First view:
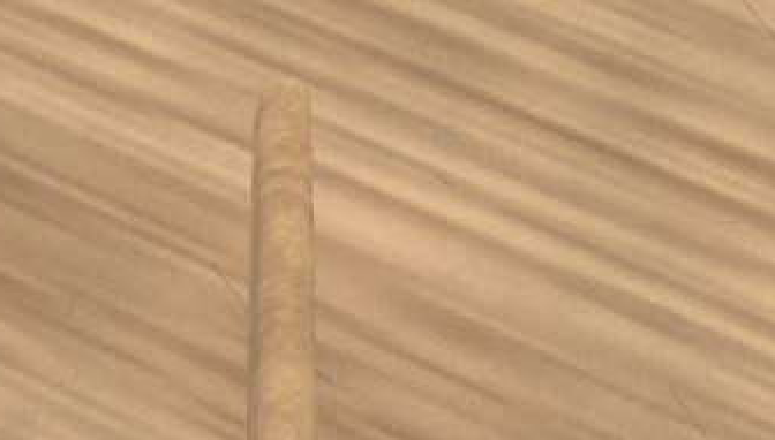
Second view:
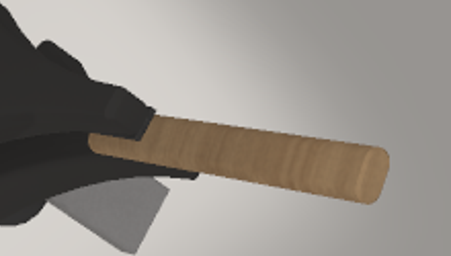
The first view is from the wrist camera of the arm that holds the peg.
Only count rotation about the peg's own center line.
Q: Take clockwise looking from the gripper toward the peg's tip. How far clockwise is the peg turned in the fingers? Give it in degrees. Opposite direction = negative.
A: 11

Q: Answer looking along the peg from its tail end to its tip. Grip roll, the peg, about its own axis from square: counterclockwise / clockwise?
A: clockwise

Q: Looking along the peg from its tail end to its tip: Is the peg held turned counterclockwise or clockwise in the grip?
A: clockwise

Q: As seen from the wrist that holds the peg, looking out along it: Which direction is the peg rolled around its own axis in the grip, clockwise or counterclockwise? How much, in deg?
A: clockwise, 11°
